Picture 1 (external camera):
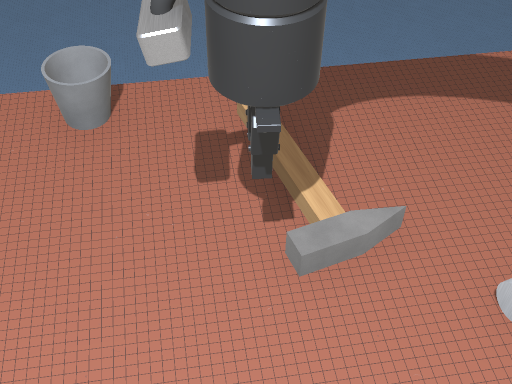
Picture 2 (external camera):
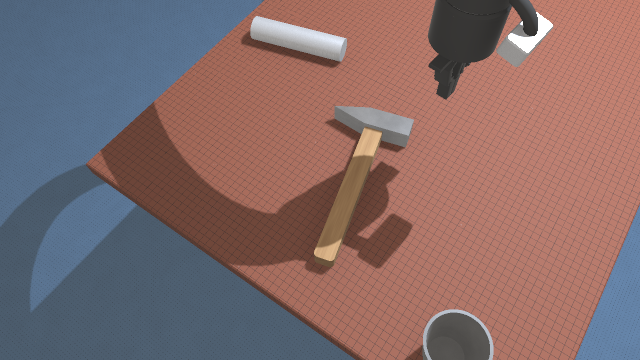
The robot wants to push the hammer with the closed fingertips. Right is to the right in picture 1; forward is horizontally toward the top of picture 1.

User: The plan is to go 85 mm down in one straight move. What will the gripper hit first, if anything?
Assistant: Nothing
